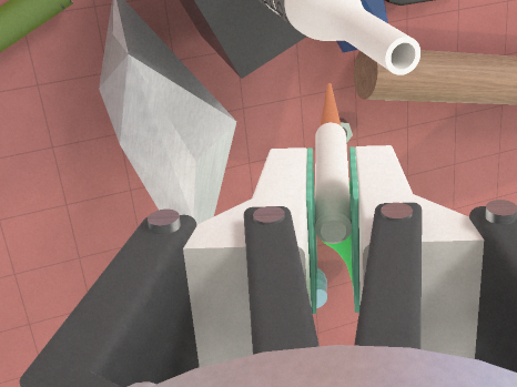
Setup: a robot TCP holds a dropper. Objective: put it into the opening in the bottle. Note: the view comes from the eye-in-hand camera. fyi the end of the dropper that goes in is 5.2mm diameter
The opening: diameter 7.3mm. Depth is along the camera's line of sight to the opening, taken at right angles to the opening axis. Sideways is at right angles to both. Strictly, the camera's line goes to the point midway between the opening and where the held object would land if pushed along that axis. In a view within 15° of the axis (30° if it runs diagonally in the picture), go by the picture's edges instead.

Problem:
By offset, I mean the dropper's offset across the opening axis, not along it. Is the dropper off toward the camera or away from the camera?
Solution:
toward the camera
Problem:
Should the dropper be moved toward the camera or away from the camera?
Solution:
away from the camera
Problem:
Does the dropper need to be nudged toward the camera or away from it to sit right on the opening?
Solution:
Away from it
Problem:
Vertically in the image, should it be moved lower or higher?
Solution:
Higher
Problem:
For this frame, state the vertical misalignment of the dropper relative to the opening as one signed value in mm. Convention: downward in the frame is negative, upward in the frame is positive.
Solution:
-16.7 mm
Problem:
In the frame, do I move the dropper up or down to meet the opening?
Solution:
up
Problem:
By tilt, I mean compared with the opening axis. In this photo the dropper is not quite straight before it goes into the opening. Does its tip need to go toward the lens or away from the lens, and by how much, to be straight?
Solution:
Toward the lens, 17°
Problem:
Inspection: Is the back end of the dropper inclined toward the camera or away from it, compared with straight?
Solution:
The back end is inclined 17° toward the camera.
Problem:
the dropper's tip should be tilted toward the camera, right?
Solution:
yes
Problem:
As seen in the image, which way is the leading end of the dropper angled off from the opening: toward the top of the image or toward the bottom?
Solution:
top
